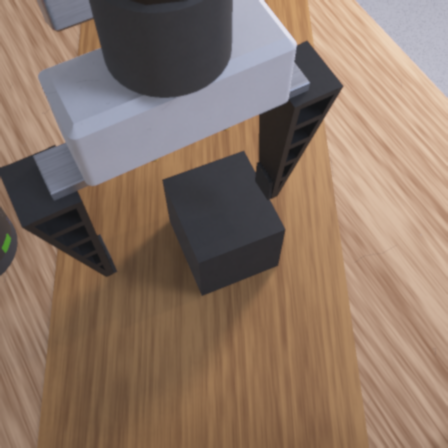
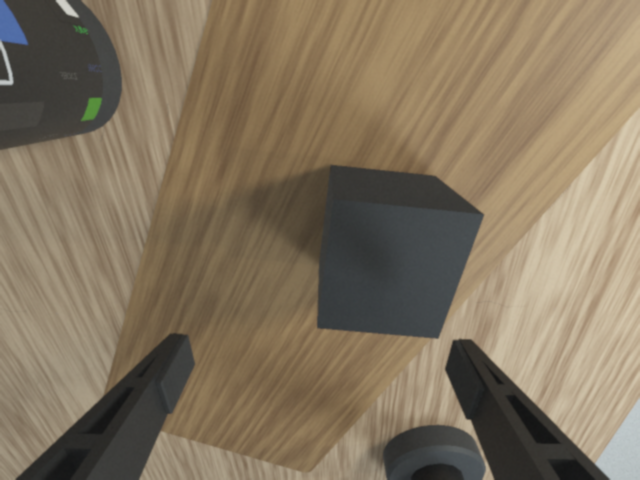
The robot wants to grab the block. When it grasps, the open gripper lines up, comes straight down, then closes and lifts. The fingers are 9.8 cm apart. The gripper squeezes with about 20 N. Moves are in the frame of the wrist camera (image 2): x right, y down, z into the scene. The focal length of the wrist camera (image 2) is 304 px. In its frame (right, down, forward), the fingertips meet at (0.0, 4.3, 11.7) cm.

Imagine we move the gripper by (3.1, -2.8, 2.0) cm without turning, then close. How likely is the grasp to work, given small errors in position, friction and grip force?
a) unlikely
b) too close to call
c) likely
c

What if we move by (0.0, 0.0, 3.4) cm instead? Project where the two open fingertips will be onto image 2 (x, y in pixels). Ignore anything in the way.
(220, 324) and (419, 328)

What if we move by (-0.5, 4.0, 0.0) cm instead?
(178, 452) and (433, 458)
